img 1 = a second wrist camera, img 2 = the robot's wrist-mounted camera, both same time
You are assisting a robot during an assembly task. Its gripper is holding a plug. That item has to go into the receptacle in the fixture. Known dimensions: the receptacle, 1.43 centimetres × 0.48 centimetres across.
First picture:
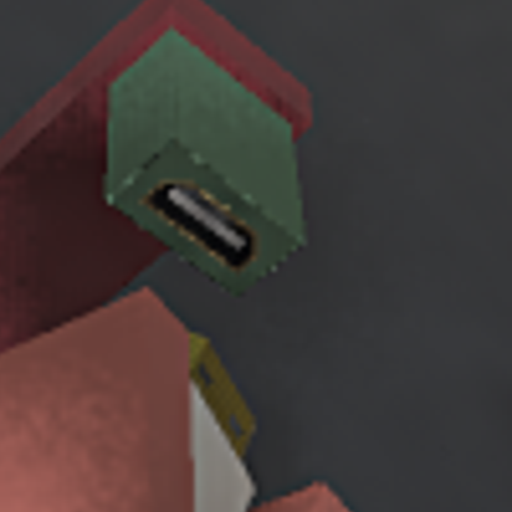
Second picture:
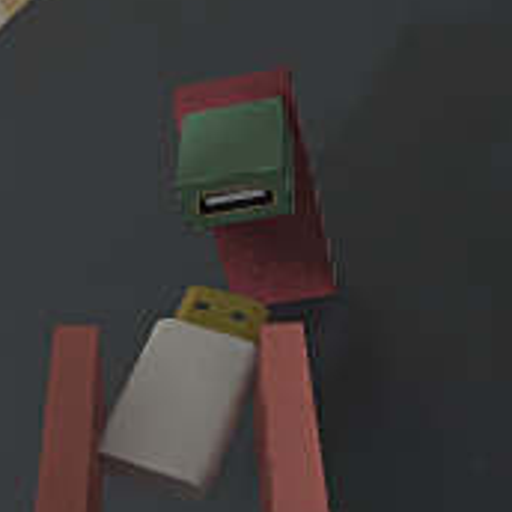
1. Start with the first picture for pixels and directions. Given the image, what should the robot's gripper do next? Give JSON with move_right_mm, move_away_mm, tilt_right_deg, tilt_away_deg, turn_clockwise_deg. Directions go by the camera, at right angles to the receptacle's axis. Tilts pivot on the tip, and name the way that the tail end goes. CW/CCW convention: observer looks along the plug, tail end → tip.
{"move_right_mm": 0.1, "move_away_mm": 0.0, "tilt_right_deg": 17, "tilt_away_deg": 10, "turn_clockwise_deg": -15}
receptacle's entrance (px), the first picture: (206,222)
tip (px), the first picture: (213,385)
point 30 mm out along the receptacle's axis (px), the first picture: (214,401)
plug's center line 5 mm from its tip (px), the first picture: (198,412)
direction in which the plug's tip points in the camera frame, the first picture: [0.29, -0.37, 0.88]
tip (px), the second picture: (229,299)
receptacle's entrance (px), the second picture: (235,199)
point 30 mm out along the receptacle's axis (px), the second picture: (228,309)
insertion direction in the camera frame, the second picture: [0.07, -0.58, 0.81]
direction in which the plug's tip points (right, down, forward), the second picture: [0.36, -0.68, 0.64]
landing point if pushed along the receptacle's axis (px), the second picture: (234,199)
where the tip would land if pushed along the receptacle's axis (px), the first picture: (205,222)
